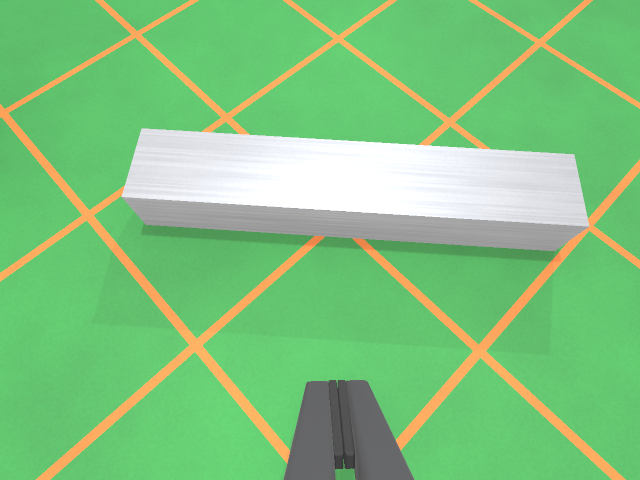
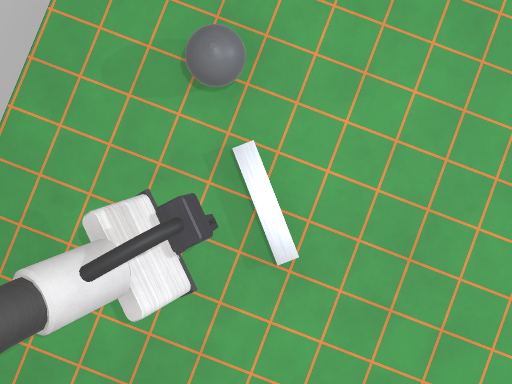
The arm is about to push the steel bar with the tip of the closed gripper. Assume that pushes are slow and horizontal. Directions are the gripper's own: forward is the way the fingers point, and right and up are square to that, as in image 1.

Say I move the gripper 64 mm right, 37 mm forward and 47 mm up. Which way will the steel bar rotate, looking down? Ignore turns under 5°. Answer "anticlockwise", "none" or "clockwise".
anticlockwise

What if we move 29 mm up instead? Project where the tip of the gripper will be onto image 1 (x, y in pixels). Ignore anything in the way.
[336, 284]

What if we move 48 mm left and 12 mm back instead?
[133, 420]

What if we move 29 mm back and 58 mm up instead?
[347, 175]

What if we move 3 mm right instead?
[347, 385]
